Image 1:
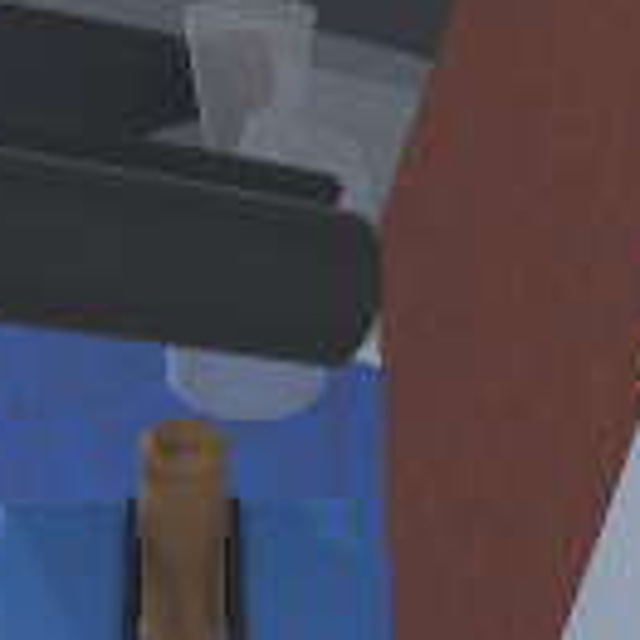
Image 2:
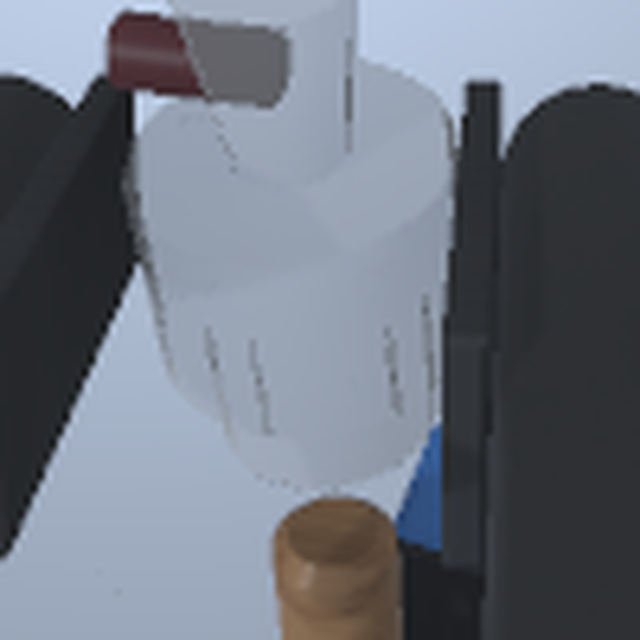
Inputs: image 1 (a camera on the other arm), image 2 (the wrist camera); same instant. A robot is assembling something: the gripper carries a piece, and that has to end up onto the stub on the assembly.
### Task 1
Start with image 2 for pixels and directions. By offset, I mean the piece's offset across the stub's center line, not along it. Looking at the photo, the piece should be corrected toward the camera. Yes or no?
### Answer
Yes
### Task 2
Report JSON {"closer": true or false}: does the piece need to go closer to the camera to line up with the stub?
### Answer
{"closer": true}
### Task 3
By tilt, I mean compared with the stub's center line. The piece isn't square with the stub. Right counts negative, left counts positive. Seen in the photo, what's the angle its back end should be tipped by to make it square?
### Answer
-3°
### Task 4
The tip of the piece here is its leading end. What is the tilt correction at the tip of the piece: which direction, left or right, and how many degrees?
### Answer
Left, 3°
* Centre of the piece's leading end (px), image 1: [246, 380]
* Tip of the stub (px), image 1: [183, 436]
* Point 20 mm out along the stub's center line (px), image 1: [183, 254]
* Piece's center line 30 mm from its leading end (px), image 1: [249, 82]
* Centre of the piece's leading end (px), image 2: [332, 411]
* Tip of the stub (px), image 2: [333, 531]
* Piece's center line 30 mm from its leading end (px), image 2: [276, 63]
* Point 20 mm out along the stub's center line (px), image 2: [314, 320]
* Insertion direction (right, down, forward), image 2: [-0.02, 0.77, 0.64]
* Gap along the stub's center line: 5.2 mm
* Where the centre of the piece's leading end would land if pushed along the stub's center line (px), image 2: [336, 462]
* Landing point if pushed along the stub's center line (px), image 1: [245, 424]
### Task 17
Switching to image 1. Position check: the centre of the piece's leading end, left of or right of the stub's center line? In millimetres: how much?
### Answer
Right, 6.1 mm
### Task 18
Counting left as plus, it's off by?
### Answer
-6.1 mm
